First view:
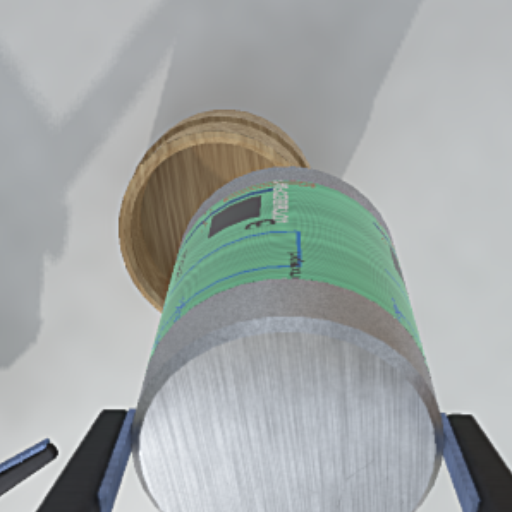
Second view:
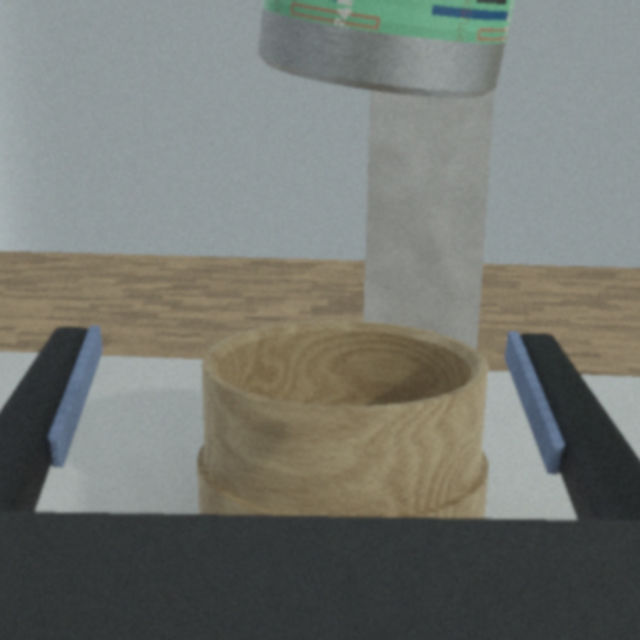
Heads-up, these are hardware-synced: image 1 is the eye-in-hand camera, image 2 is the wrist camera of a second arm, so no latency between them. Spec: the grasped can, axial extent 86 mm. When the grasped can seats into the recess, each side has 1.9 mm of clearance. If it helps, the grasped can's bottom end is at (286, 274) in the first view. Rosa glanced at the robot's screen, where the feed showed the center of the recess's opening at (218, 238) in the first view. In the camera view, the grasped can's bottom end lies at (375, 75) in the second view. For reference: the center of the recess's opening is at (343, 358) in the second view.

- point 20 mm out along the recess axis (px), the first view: (214, 252)
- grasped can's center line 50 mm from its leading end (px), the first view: (286, 366)
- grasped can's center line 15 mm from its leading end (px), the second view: (385, 14)
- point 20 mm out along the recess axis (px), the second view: (345, 283)
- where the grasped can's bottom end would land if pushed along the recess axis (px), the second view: (368, 332)
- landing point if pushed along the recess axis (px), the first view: (285, 221)
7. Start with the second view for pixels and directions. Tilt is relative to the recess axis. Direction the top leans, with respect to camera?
Toward the camera.
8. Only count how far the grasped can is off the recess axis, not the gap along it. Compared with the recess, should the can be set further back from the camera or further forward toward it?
Further forward
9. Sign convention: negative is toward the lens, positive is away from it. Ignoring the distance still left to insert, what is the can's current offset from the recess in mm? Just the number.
24
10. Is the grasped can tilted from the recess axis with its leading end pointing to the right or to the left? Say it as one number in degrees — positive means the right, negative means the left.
-7
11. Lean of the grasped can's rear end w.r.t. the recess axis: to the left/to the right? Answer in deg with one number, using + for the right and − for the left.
+7
